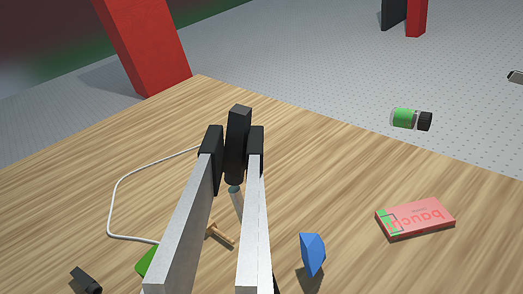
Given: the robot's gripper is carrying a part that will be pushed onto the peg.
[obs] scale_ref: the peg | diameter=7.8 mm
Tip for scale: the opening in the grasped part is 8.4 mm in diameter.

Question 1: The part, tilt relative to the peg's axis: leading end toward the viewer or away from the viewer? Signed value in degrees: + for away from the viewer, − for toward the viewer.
7

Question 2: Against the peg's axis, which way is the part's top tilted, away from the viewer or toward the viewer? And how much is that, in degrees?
Toward, 7°

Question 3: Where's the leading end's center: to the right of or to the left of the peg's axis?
Right

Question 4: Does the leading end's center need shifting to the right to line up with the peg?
No

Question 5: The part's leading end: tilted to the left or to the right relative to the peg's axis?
Left

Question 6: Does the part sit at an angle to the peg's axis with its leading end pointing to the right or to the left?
Left

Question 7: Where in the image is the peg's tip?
(234, 188)

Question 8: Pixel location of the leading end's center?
(233, 179)

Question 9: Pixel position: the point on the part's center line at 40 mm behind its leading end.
(239, 123)

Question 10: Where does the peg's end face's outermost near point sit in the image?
(235, 192)

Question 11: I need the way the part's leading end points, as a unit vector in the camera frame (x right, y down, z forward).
[-0.12, 0.80, 0.58]

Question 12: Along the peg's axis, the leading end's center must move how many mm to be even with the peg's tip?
6 mm

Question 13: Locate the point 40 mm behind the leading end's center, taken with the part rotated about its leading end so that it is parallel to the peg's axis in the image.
(214, 124)

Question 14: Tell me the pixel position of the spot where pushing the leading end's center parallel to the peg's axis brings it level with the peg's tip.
(236, 186)

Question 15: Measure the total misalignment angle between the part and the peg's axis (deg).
19°
